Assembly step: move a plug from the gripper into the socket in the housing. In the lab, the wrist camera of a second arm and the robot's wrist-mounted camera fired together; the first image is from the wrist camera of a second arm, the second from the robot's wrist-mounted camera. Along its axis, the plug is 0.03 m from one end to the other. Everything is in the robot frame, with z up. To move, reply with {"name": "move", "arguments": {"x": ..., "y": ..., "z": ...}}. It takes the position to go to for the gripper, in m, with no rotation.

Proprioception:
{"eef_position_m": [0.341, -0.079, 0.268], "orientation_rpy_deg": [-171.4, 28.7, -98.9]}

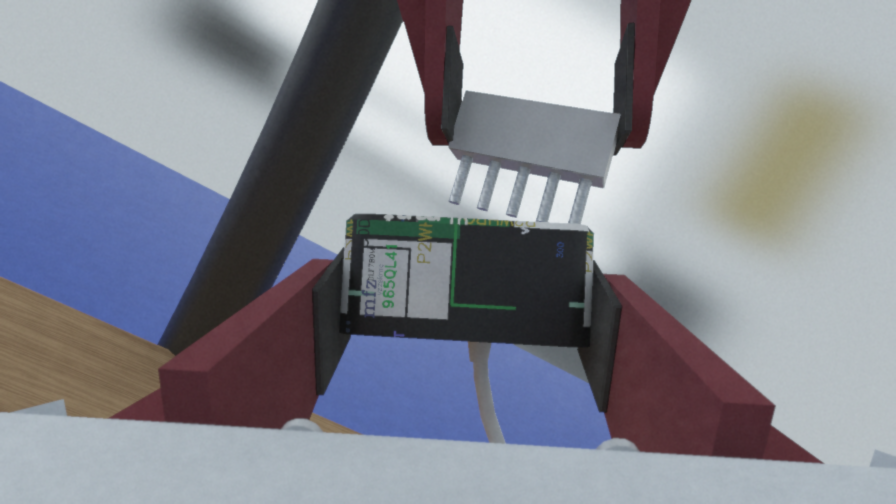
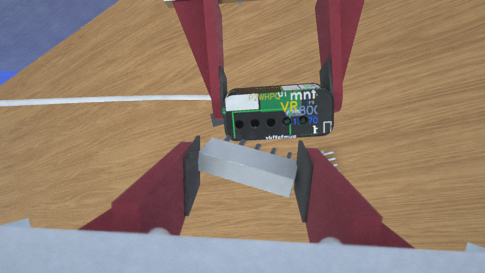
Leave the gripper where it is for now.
{"name": "move", "arguments": {"x": 0.341, "y": -0.079, "z": 0.268}}
